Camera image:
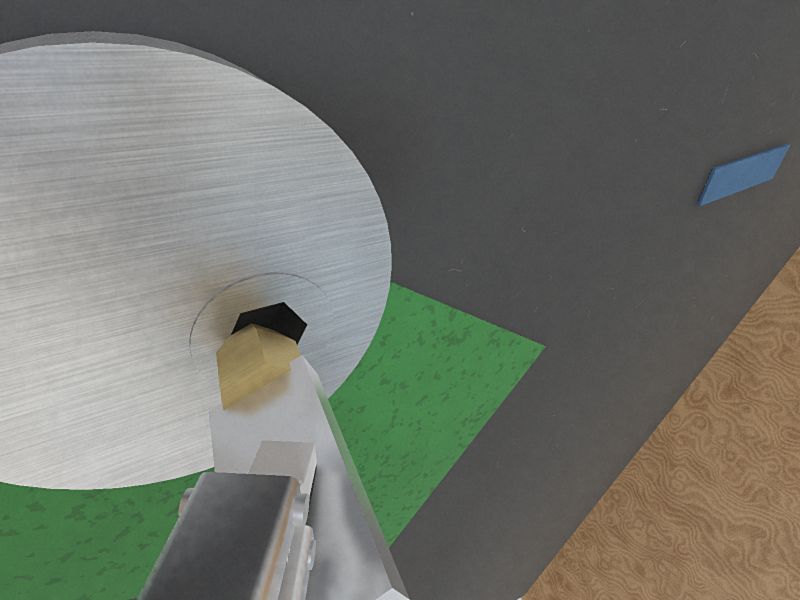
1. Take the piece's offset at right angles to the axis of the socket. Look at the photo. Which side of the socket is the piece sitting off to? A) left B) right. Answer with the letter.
A

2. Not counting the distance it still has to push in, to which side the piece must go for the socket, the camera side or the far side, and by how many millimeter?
To the far side, 1 mm.

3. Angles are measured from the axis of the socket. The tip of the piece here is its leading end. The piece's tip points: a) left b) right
b

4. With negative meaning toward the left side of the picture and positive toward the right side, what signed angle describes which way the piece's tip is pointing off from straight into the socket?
+5°

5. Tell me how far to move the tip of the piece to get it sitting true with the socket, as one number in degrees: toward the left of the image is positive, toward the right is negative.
5°

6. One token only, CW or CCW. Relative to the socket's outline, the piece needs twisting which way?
CW

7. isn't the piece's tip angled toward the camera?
no
